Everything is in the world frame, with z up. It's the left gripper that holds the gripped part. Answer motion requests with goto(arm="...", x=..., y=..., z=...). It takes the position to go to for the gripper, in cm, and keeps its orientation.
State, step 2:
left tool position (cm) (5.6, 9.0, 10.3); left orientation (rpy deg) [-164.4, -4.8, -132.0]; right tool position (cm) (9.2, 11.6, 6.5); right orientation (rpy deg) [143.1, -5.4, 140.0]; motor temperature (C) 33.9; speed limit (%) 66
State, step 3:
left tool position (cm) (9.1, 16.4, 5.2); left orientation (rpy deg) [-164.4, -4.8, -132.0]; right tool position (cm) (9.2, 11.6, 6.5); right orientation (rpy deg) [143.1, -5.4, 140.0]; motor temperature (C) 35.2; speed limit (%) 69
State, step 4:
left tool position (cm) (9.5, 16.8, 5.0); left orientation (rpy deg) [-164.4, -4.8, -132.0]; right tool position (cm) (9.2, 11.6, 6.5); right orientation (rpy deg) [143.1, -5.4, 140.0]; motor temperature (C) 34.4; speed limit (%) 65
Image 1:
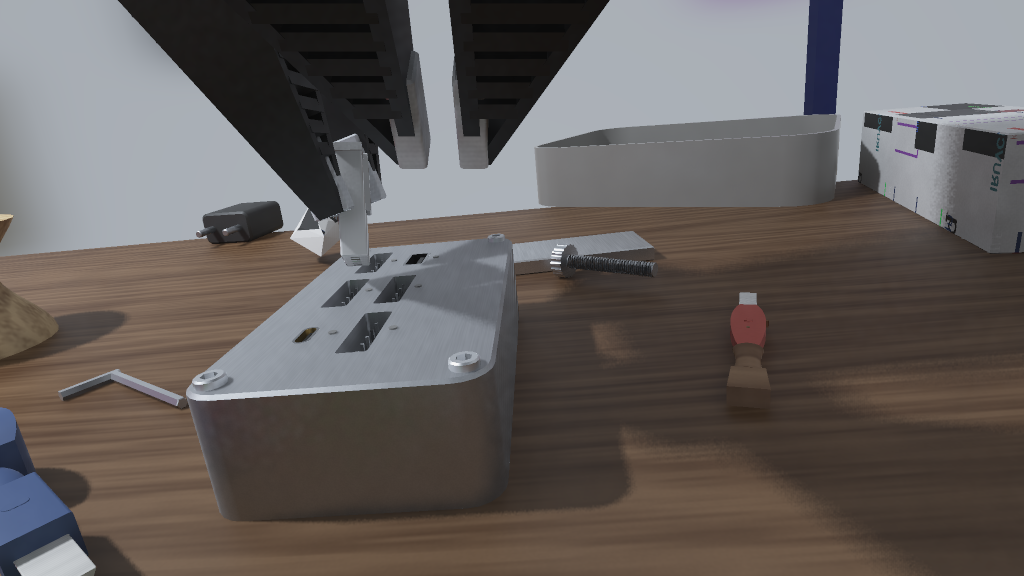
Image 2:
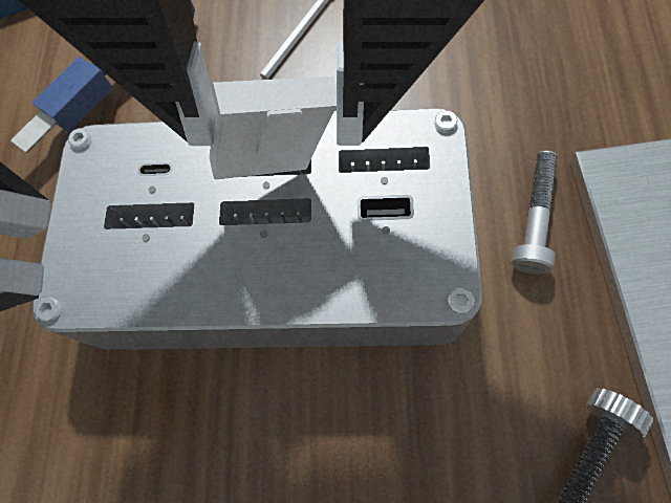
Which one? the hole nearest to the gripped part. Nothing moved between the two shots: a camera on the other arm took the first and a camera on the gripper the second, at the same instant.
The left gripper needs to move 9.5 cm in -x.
goto(arm="left", x=0.0, y=16.8, z=5.0)
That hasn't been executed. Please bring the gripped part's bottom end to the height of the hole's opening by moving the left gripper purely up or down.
goto(arm="left", x=9.5, y=16.8, z=4.1)
